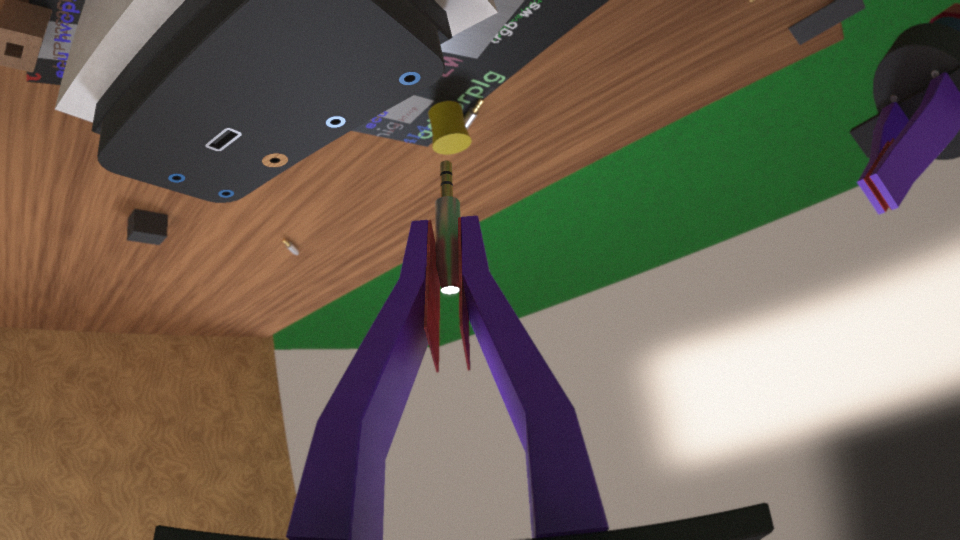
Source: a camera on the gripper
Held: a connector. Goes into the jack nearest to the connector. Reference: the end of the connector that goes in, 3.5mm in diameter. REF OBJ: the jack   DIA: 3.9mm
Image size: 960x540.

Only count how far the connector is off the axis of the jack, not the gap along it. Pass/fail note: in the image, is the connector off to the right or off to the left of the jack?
Off to the right
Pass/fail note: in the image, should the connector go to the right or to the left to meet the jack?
To the left
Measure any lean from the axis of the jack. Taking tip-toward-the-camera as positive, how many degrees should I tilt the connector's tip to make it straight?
8 degrees
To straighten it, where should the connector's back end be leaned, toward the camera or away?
It should be leaned away from the camera.
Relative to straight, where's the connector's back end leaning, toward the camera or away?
It's leaning toward the camera.
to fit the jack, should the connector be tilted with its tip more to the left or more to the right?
left
